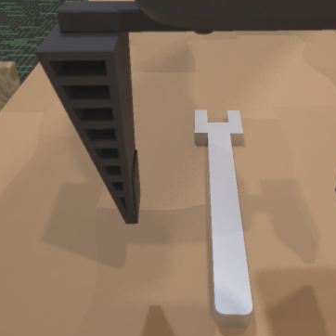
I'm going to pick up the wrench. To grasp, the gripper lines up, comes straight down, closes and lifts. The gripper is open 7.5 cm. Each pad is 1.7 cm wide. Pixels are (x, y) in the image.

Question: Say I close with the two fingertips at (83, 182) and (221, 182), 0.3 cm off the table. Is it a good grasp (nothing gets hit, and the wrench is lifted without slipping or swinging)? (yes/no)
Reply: no
